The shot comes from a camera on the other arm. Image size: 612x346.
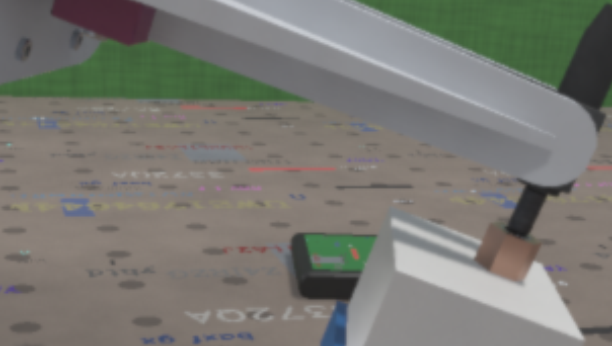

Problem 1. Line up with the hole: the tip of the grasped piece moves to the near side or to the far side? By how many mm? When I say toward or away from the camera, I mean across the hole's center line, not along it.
Unclear from this view: probably between 6 mm to the near side and 5 mm to the far side. I'd look again from closer, or from another side.
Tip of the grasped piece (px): [517, 232]
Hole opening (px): [516, 232]
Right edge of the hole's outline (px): [528, 237]
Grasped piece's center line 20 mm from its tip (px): [555, 150]
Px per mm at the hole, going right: 4.4
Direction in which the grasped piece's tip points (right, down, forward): [-0.36, 0.87, 0.35]
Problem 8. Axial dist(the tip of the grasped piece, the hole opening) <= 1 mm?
Yes
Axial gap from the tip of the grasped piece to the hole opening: 0 mm
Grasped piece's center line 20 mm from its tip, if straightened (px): [555, 150]
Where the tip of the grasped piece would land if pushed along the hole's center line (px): [516, 232]
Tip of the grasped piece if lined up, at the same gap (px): [516, 232]
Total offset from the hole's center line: 0 mm
